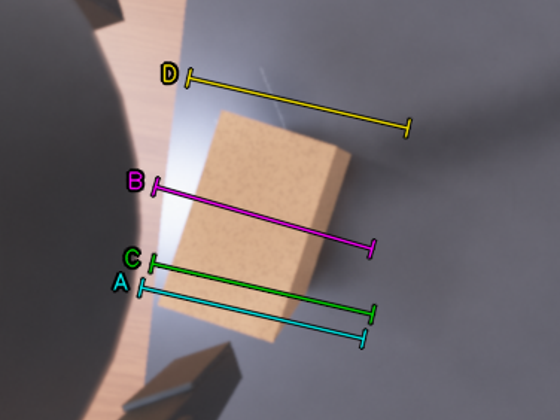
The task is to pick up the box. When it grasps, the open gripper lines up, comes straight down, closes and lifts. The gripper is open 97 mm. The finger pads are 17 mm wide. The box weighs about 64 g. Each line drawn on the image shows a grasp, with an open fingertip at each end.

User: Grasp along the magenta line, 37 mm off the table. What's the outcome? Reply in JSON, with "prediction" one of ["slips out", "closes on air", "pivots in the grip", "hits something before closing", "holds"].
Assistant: {"prediction": "holds"}
